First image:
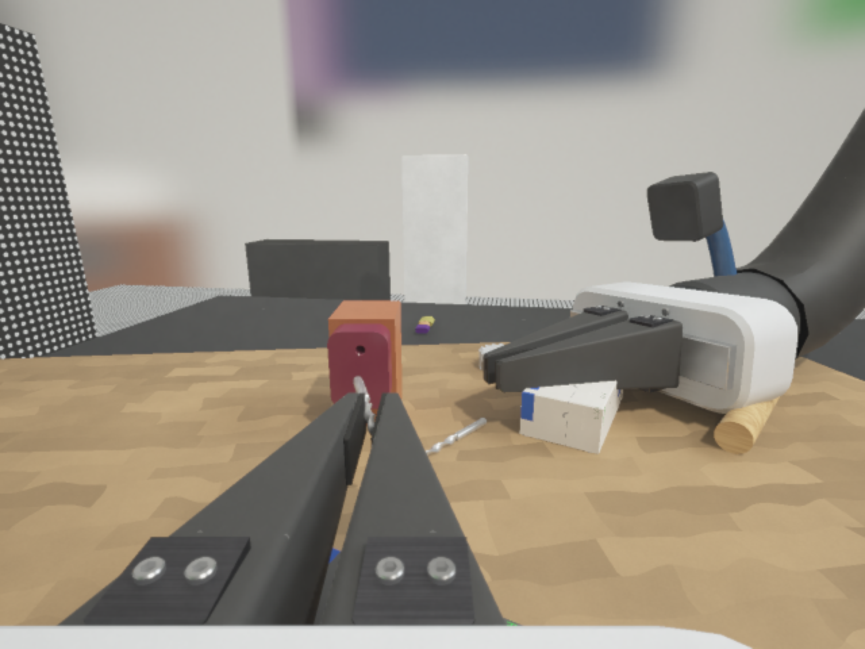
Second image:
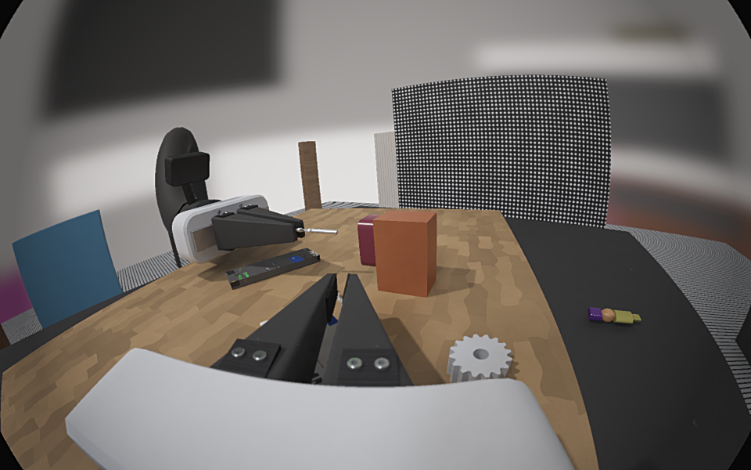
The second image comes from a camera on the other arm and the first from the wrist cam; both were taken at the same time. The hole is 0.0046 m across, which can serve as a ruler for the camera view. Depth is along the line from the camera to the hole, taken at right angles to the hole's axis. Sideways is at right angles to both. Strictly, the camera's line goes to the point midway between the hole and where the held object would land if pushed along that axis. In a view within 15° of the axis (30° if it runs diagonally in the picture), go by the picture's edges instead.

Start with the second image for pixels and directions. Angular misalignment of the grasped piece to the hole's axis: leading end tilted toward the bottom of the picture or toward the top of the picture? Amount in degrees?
0°

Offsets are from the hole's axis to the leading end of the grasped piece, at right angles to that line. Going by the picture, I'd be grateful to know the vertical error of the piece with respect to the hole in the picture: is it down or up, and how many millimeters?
Down, 5.5 mm

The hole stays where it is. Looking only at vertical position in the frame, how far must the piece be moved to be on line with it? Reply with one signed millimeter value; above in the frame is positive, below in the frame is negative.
+5.5 mm

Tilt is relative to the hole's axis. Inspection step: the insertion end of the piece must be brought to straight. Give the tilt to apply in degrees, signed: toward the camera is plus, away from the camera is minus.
16°
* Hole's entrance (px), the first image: [360, 350]
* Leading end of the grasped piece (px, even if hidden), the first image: [357, 380]
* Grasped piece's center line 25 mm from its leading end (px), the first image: [364, 399]
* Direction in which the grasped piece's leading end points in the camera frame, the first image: [-0.26, -0.18, 0.95]
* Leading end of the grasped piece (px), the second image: [337, 232]
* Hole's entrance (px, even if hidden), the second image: [365, 227]
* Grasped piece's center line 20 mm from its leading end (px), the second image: [317, 231]
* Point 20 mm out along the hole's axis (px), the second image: [345, 226]
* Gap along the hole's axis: 27.4 mm
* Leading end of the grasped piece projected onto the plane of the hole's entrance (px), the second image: [364, 234]
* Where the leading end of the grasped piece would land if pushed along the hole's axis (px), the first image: [366, 359]

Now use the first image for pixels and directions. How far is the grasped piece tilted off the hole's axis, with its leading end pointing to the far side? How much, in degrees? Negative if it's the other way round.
11

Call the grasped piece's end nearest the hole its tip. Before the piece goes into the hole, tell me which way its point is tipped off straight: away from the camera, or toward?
Away
